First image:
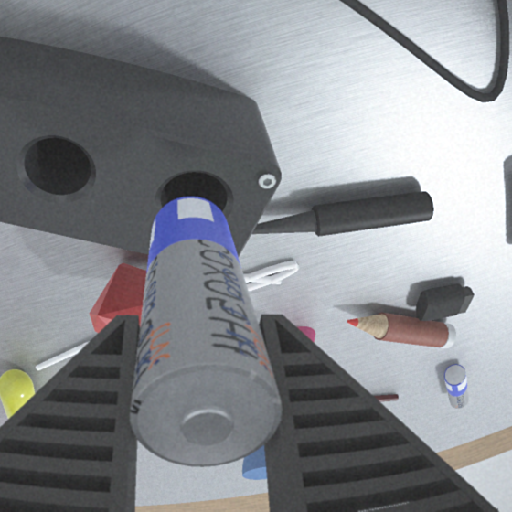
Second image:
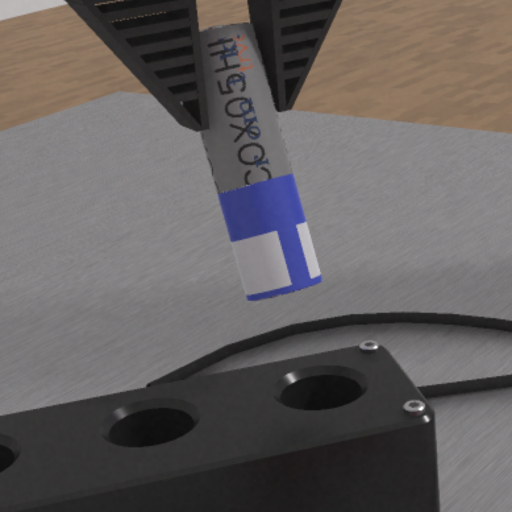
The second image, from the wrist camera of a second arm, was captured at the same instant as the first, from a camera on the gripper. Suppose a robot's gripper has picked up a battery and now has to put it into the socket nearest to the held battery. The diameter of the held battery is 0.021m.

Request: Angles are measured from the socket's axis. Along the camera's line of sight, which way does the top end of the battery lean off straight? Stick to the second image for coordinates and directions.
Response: Away from the camera
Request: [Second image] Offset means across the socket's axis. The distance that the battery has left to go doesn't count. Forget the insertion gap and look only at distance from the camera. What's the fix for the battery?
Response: Move it toward the camera.
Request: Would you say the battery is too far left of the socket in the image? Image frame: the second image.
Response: Yes
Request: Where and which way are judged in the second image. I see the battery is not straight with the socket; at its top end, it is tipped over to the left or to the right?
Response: It is tipped to the left.
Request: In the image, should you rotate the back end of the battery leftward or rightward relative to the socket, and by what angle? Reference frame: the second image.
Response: Rightward, 9°
